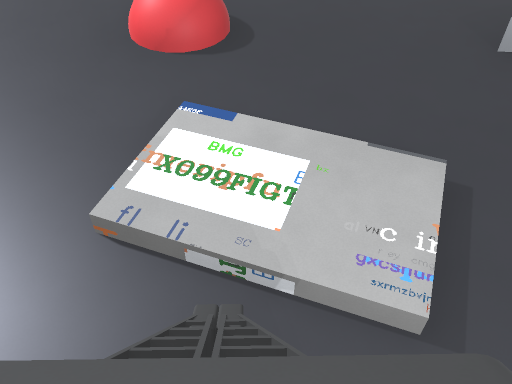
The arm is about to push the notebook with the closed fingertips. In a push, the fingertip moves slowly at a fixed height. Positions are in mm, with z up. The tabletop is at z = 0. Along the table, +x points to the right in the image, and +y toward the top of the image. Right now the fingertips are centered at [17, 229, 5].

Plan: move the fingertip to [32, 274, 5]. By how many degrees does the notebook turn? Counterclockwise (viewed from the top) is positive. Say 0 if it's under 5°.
0
